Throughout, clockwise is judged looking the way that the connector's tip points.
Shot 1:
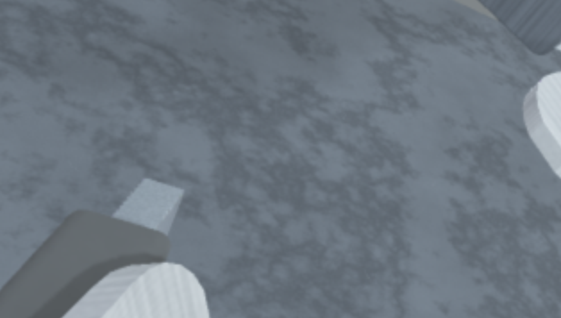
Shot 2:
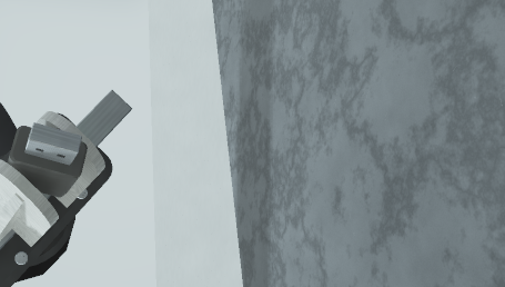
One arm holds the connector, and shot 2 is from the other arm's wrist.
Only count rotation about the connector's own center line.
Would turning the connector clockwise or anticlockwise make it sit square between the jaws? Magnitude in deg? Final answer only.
anticlockwise, 29°

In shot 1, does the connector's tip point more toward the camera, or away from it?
away
